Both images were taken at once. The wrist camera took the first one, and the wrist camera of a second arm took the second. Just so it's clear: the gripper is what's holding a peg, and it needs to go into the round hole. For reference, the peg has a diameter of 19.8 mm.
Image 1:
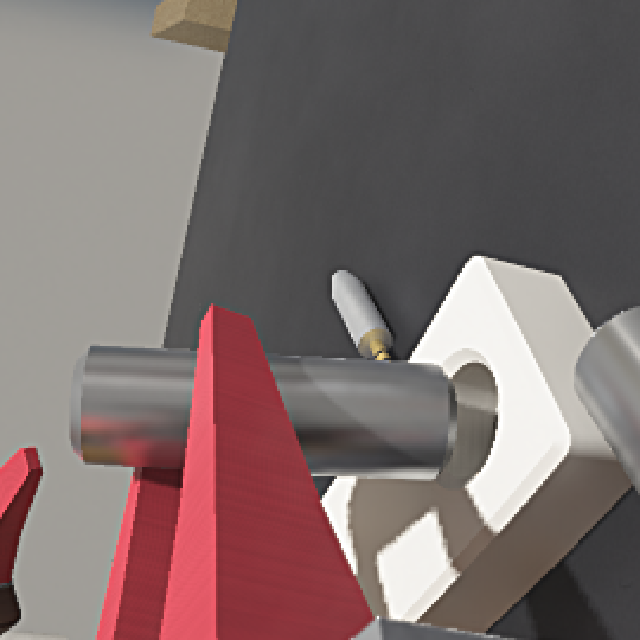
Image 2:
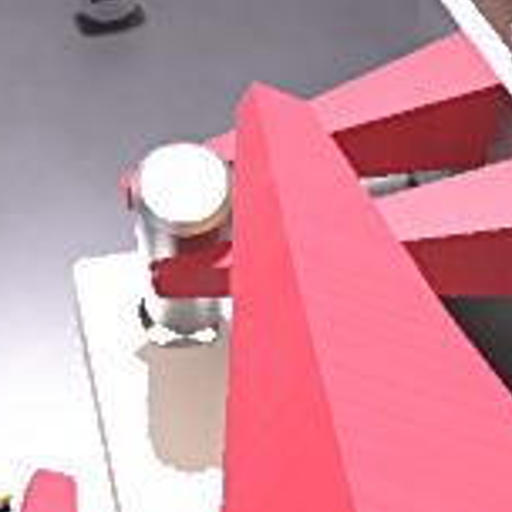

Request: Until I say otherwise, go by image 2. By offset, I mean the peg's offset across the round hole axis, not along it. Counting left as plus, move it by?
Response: 1.2 mm

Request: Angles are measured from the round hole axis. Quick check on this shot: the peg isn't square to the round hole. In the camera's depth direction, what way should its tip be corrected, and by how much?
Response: Toward the camera, 15°

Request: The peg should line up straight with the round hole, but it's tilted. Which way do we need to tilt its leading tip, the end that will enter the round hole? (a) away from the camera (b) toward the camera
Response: b

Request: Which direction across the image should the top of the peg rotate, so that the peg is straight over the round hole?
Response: Right

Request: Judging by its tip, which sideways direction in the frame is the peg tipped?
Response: Right

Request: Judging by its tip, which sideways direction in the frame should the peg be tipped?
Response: Left
